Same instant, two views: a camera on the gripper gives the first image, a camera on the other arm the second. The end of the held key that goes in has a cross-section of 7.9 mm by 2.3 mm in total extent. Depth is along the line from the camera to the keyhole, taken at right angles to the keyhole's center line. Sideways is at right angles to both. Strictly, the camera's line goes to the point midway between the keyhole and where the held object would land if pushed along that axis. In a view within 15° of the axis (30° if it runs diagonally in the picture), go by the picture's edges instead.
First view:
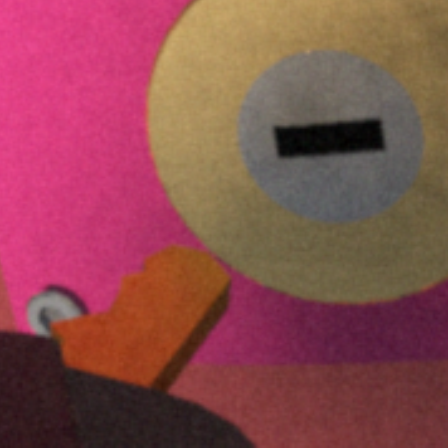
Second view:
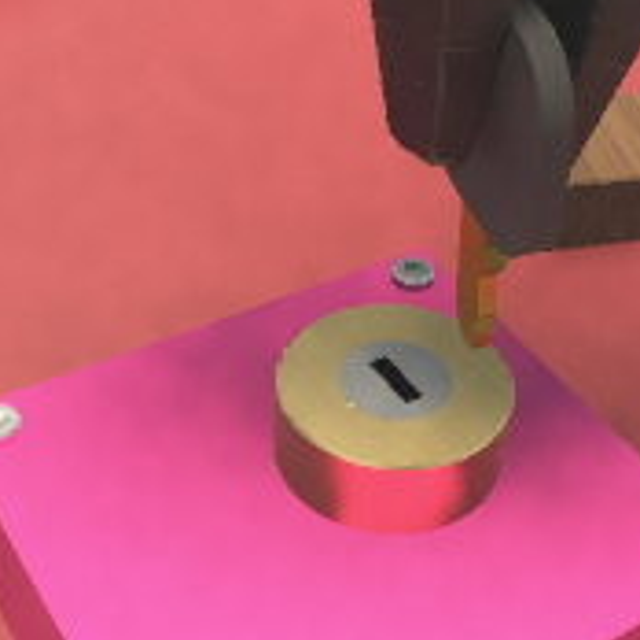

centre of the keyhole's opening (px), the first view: (329, 138)
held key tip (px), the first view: (188, 262)
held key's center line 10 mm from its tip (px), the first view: (131, 327)
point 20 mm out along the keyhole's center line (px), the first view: (250, 266)
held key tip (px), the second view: (476, 341)
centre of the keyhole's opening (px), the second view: (395, 379)
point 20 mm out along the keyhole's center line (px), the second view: (409, 247)
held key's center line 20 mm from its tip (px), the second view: (488, 198)
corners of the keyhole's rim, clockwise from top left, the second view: (367, 363), (386, 355), (423, 396), (405, 404)
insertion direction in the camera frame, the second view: [-0.01, 0.78, 0.62]
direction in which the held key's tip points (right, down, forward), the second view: [0.04, 0.77, 0.63]
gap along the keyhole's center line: 0.010 m
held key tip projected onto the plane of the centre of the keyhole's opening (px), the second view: (465, 407)
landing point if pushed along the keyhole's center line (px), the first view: (234, 200)

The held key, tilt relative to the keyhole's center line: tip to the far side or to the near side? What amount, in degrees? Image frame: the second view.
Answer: 2° to the far side

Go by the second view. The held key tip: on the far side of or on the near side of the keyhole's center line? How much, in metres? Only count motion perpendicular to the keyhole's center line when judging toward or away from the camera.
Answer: 0.003 m to the near side

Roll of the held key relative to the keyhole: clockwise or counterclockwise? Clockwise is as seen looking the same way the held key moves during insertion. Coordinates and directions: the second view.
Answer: clockwise

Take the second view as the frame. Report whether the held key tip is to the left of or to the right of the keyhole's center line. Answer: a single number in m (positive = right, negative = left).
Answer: 0.009

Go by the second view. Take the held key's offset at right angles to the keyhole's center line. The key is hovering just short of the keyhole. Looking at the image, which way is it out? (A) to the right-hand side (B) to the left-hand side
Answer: A

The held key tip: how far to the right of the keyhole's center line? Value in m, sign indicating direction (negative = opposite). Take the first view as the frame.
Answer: -0.003

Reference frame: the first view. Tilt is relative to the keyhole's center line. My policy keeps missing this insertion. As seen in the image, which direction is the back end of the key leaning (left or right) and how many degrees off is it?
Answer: Left, 2 degrees

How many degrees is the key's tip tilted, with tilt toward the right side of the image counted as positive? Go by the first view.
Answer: 2°
